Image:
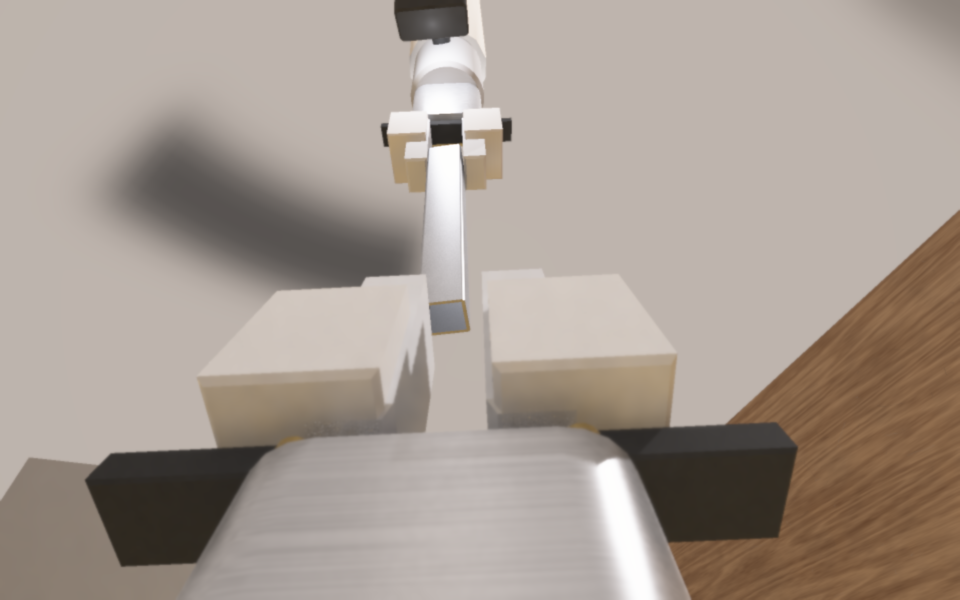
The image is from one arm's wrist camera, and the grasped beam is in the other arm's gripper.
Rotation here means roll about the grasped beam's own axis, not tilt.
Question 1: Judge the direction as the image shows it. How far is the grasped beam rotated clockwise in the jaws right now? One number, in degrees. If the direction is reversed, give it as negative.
-5

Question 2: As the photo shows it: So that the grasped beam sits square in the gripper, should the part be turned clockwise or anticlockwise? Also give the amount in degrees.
5 degrees clockwise

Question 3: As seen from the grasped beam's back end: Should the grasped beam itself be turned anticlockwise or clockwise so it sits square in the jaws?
Anticlockwise
